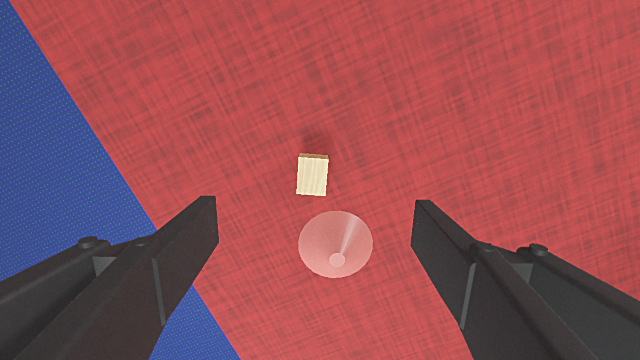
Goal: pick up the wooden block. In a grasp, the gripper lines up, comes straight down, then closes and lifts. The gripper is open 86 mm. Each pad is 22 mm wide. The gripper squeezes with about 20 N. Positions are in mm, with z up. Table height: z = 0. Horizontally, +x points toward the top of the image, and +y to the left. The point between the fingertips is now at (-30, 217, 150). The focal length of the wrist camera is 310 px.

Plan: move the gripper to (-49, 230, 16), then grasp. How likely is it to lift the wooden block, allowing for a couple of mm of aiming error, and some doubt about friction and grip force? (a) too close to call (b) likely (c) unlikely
a
